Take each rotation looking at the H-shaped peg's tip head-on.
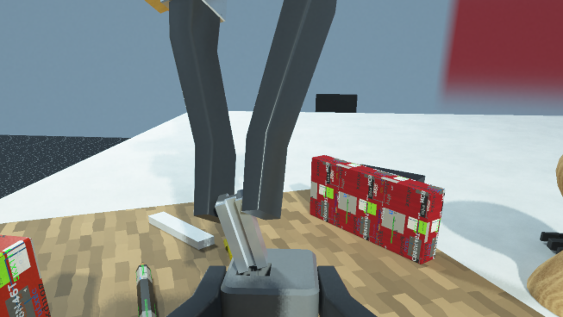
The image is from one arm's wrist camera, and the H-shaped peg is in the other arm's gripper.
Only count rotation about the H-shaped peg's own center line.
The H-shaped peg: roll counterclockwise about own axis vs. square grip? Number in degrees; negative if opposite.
-26
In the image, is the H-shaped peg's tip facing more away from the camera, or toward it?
Away
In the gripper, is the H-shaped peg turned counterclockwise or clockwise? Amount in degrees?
26° clockwise
